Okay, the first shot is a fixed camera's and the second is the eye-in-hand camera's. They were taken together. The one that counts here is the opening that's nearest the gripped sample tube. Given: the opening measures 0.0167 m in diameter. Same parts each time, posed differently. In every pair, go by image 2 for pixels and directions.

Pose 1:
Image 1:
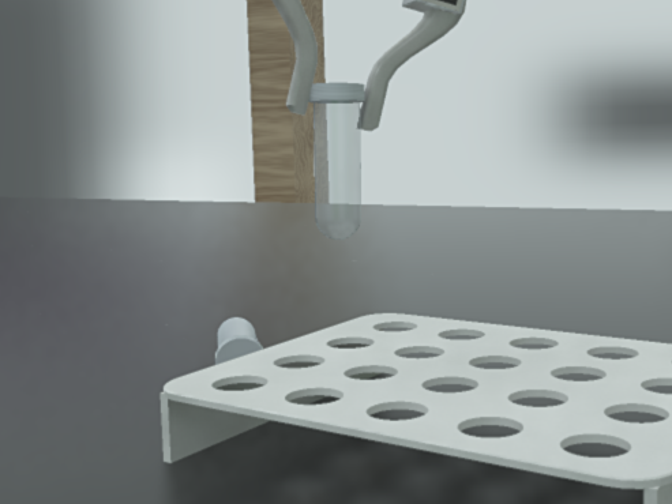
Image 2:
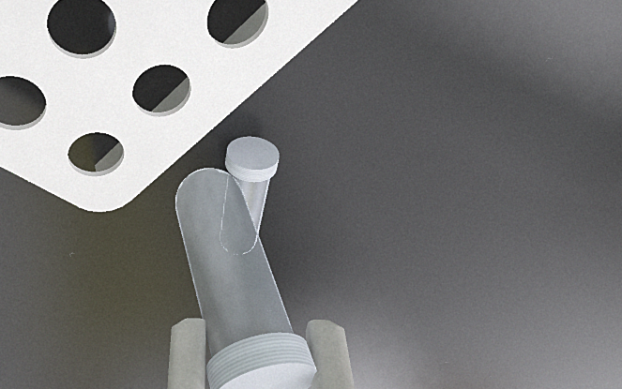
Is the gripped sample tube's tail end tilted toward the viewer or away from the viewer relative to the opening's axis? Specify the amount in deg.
3° away
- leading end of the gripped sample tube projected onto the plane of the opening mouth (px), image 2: (171, 94)
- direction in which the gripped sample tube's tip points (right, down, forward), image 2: [-0.21, -0.76, 0.61]

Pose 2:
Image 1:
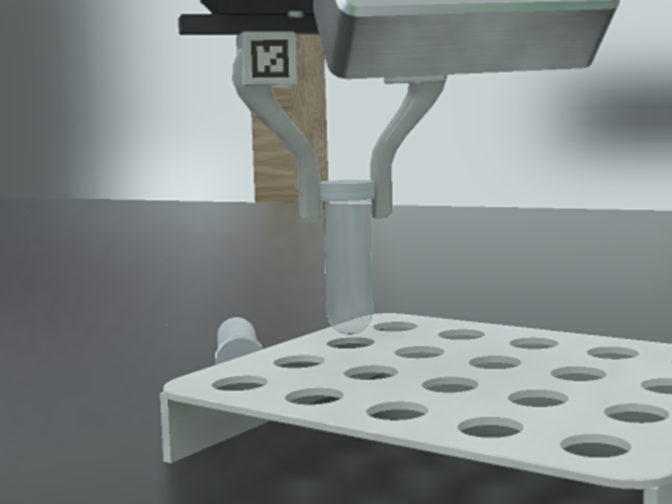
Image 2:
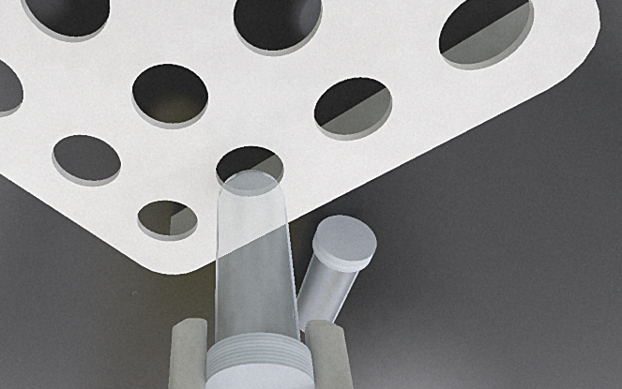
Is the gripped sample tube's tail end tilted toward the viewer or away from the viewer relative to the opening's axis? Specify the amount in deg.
0°
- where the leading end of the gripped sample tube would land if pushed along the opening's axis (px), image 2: (249, 172)
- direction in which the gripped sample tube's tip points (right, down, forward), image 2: [0.03, -0.75, 0.66]

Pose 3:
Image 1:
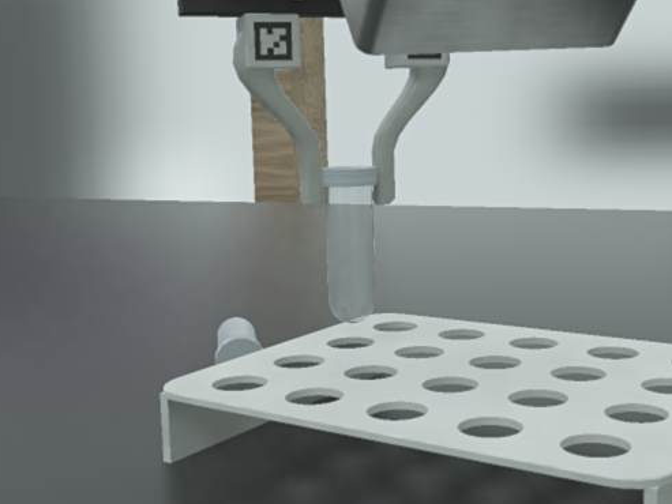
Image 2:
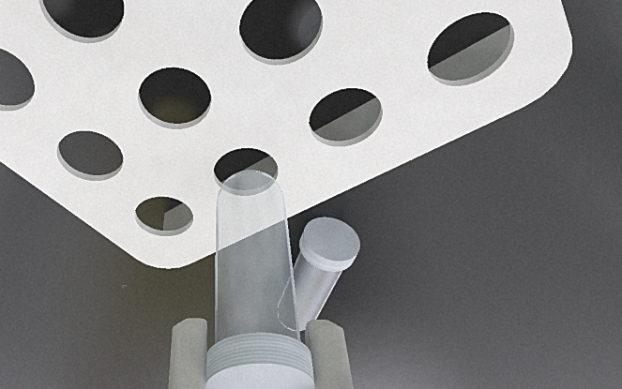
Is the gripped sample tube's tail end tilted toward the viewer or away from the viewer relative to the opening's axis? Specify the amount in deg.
0°
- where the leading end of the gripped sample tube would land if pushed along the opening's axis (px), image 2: (248, 158)
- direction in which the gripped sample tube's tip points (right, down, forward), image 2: [0.03, -0.75, 0.66]

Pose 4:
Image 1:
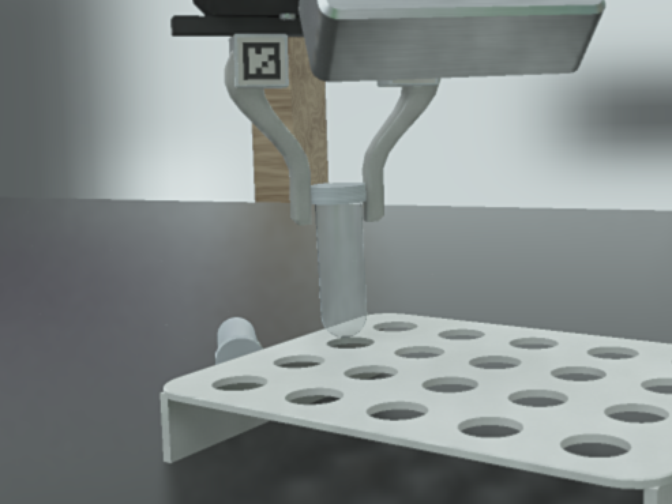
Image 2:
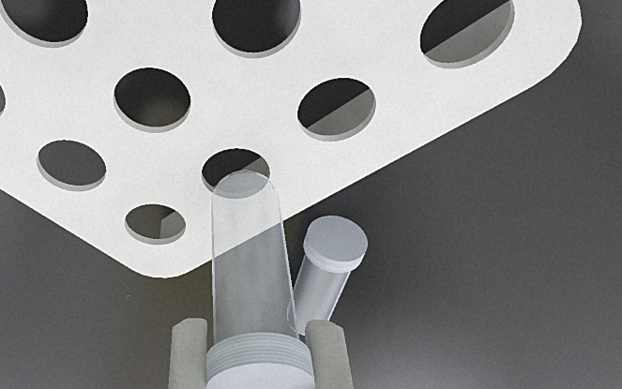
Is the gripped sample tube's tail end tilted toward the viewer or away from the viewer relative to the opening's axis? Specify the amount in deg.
0°
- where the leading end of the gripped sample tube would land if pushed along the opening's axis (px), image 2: (242, 174)
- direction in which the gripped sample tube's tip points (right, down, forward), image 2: [0.00, -0.75, 0.66]

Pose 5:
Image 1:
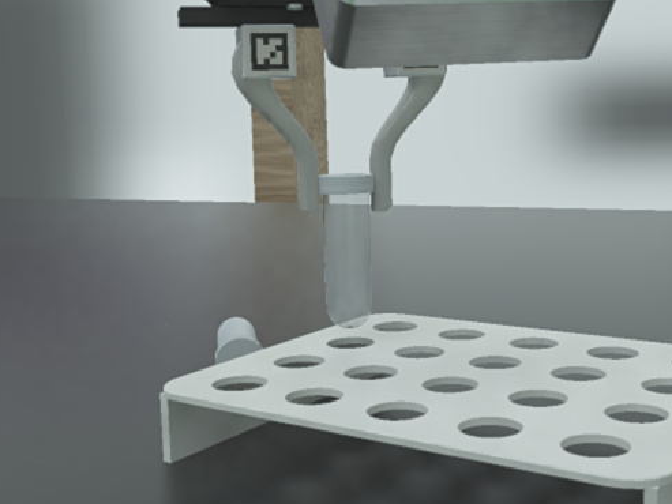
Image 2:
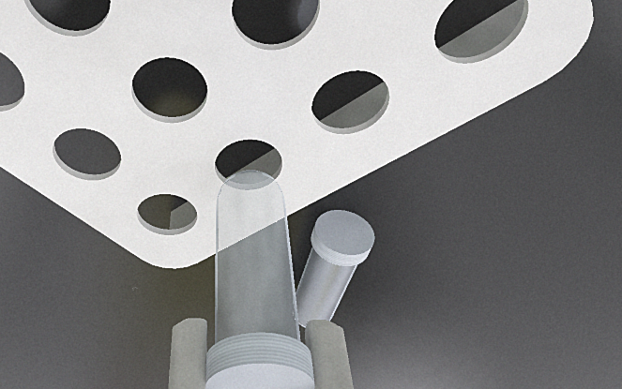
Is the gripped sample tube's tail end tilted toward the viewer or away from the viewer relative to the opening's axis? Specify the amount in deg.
0°
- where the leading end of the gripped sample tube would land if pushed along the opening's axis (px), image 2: (248, 165)
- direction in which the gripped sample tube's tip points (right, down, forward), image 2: [0.03, -0.75, 0.66]
